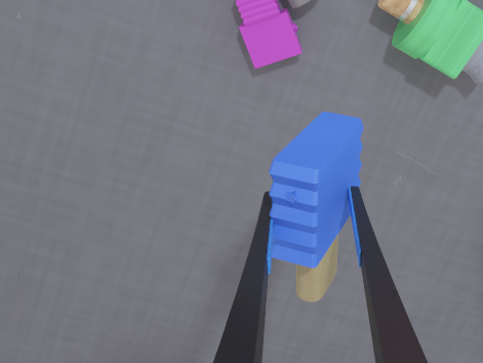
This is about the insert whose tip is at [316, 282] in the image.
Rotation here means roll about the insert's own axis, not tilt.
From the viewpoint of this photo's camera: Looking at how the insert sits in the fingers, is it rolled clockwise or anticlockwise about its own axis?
clockwise
